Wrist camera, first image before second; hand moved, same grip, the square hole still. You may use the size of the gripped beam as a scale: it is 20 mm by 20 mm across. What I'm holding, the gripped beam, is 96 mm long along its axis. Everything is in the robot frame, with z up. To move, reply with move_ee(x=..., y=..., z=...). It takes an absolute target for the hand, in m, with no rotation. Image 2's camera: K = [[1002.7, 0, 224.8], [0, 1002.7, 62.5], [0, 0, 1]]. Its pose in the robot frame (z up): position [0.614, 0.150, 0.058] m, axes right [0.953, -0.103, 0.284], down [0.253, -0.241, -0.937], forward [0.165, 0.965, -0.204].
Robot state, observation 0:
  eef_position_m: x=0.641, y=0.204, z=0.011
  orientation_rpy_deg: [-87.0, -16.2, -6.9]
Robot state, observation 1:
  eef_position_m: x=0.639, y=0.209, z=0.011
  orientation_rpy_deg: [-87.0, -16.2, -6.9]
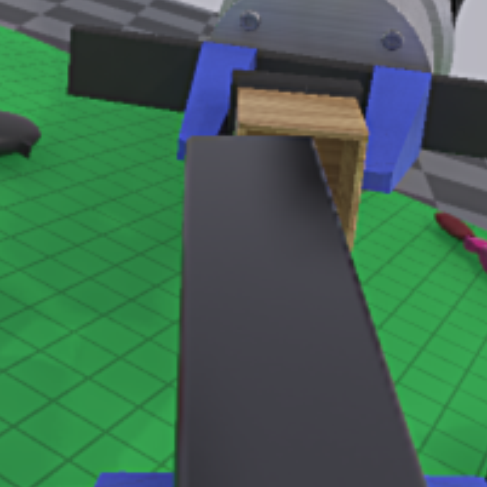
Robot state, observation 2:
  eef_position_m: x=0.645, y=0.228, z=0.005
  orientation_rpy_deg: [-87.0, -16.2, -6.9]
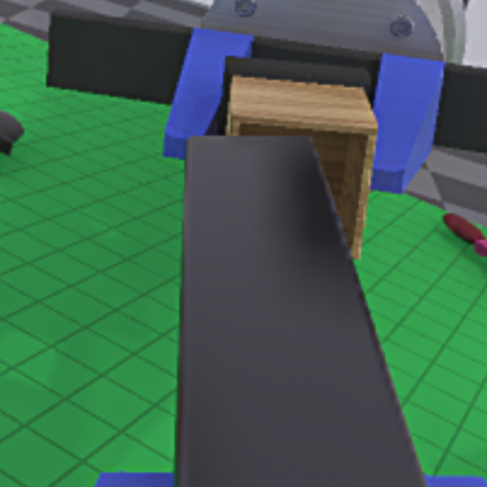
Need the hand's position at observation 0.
x=0.641, y=0.204, z=0.011

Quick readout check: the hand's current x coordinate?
0.645
